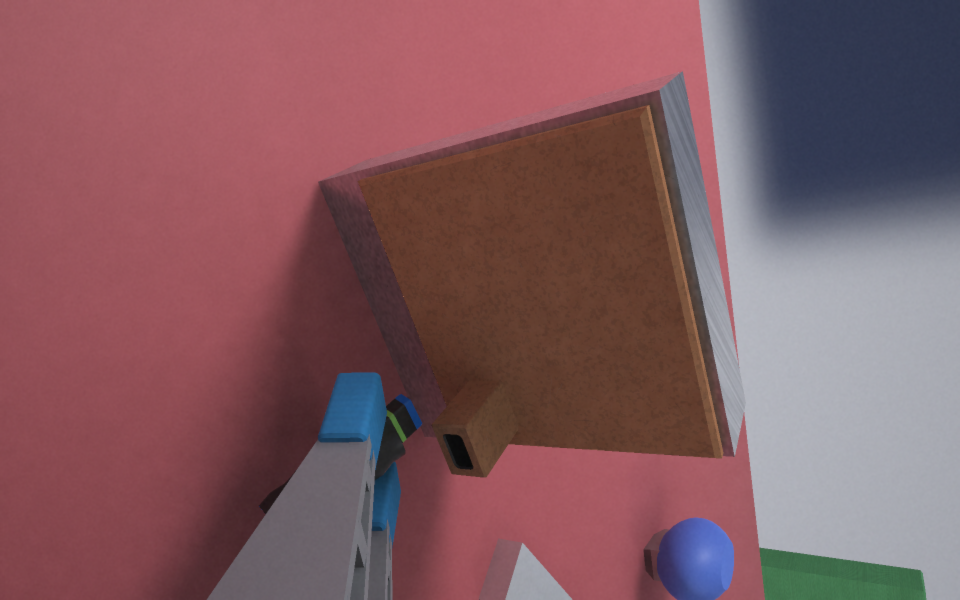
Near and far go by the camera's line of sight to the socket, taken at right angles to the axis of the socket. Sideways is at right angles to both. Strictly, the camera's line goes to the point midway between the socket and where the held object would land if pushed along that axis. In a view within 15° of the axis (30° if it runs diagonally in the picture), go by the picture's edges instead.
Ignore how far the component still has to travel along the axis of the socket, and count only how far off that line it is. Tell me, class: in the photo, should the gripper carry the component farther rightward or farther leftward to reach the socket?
It should carry it farther rightward.

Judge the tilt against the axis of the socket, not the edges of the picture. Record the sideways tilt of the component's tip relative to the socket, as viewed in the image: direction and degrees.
Right, 7°

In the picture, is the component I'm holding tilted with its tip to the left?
No

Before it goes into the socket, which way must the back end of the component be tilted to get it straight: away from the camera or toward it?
The back end must be tilted 22° toward the camera.

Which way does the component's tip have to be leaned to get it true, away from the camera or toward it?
Away

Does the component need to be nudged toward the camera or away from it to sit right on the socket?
Away from it

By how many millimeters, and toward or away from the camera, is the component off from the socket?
3.7 mm toward the camera.

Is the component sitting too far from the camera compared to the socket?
No
